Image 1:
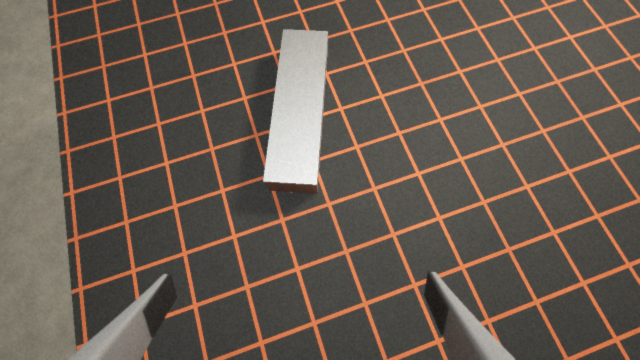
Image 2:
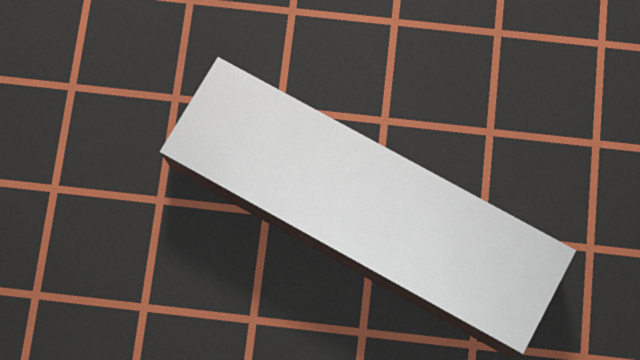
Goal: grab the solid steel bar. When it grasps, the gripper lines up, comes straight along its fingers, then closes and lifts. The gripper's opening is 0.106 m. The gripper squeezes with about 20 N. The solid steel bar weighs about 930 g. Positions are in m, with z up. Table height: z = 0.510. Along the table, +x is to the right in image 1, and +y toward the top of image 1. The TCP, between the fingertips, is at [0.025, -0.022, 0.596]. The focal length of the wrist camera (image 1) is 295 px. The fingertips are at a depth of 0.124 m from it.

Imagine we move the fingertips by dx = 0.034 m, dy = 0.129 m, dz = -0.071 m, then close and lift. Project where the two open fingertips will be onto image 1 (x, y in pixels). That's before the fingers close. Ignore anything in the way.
[285, 106] and [421, 104]

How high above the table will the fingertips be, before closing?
0.015 m

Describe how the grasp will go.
A finger hits the solid steel bar on the way in.

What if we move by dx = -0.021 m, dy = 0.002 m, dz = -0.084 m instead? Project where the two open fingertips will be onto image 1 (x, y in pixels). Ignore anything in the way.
[203, 277] and [355, 276]

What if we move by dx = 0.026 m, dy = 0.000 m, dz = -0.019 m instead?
[245, 283] and [465, 281]
